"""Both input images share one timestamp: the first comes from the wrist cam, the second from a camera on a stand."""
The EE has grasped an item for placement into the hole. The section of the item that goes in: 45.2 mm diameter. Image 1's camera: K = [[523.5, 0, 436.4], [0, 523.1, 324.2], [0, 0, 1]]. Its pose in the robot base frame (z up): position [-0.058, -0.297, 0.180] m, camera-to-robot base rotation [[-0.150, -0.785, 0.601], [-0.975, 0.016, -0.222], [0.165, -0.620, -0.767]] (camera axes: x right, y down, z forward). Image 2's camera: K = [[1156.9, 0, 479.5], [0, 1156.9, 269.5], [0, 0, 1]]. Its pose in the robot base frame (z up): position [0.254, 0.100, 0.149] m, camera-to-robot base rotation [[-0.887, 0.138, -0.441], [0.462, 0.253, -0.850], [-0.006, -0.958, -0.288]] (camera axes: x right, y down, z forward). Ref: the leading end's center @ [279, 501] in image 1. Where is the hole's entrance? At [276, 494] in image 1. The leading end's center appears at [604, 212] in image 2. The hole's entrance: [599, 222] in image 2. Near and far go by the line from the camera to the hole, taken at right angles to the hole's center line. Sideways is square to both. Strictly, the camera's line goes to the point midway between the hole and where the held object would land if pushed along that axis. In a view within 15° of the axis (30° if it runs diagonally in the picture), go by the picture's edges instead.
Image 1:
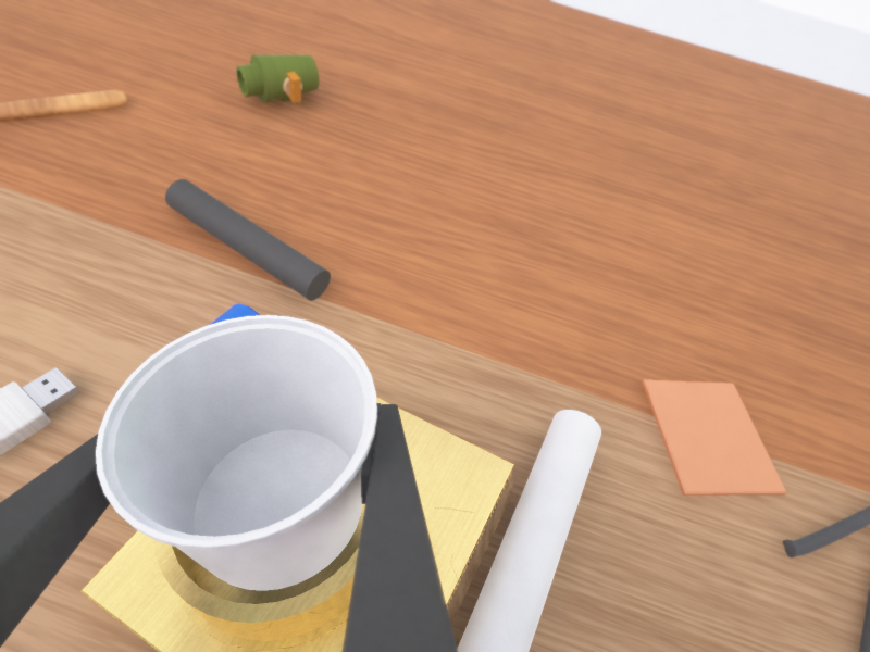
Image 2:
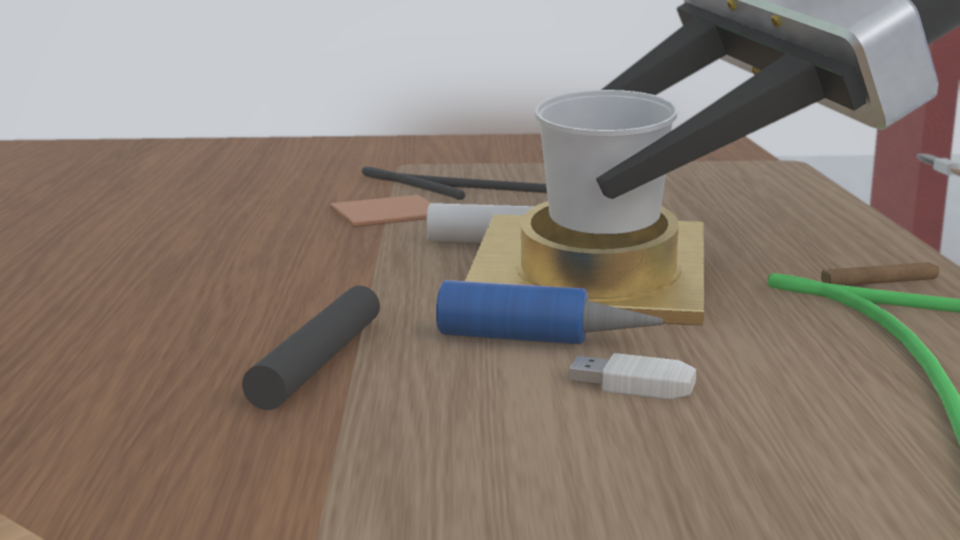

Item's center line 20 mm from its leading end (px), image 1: [265, 465]
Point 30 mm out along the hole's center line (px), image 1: [254, 438]
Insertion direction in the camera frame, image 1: [-0.05, 0.68, 0.73]
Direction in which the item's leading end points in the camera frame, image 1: [-0.05, 0.68, 0.73]
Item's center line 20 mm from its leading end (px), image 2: [605, 166]
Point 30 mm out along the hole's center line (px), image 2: [600, 152]
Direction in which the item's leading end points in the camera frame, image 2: [0.03, 0.91, 0.41]
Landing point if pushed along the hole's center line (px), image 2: [604, 219]
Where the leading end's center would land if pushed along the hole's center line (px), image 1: [281, 505]
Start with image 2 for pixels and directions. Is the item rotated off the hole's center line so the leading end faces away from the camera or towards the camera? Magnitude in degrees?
0°
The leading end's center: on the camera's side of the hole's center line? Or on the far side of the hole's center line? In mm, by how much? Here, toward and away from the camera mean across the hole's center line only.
3.1 mm to the far side
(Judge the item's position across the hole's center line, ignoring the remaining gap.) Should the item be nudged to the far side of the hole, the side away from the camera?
No
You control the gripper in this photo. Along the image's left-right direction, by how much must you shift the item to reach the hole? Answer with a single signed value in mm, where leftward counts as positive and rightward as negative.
+2.2 mm
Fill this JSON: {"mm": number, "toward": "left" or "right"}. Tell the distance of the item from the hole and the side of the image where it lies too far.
{"mm": 2.2, "toward": "right"}
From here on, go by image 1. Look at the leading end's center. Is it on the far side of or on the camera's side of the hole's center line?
Camera's side
